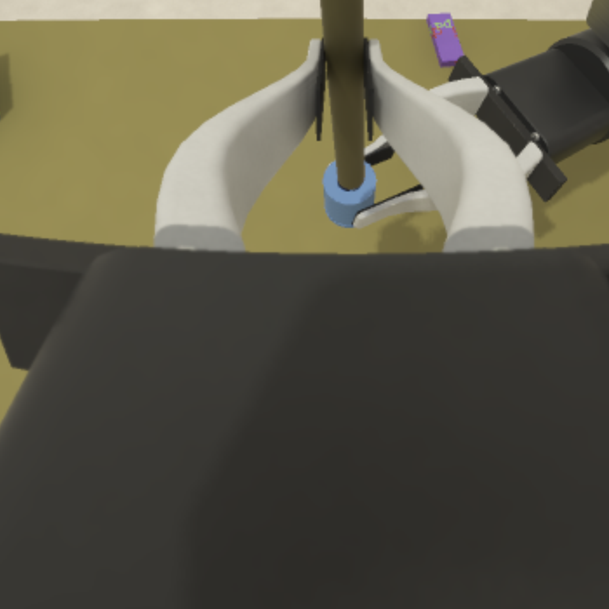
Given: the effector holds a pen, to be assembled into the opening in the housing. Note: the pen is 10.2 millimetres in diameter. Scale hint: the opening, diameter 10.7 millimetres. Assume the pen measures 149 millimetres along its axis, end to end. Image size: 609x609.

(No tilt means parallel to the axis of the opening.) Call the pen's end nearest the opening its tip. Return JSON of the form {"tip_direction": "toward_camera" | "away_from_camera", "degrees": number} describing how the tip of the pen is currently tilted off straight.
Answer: {"tip_direction": "away_from_camera", "degrees": 2.1}

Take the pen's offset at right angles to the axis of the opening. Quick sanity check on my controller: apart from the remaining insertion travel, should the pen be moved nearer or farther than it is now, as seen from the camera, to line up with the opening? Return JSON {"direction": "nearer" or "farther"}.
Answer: {"direction": "farther"}

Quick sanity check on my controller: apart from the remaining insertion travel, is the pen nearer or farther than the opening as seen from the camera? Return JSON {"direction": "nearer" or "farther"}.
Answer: {"direction": "nearer"}

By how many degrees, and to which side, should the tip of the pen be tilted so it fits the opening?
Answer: 1.8° to the left

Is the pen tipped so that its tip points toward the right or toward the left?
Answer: Its tip points toward the right.
